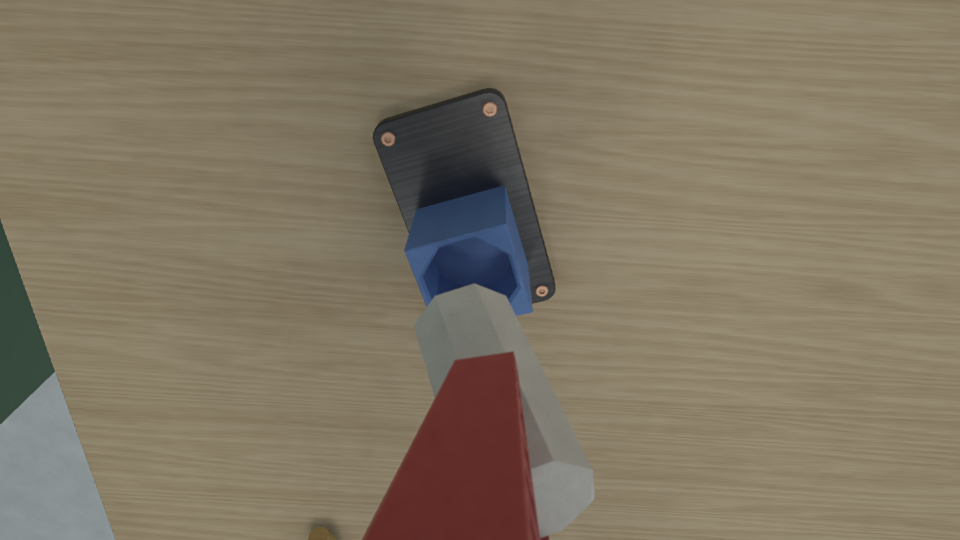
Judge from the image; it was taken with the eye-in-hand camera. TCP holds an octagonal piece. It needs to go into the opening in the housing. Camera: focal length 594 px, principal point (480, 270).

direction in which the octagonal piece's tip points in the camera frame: [-0.28, -0.58, 0.76]
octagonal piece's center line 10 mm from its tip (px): (471, 345)
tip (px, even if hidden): (462, 321)
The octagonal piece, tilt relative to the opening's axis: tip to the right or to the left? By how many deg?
left, 18°
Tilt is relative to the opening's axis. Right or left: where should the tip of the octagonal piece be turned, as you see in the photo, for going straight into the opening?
right
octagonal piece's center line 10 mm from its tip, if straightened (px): (460, 342)
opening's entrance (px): (470, 282)
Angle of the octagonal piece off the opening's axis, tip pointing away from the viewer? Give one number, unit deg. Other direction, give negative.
-8
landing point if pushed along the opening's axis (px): (465, 286)
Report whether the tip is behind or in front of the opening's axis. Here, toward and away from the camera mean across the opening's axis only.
behind
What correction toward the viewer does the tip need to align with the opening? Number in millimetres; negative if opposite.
+1
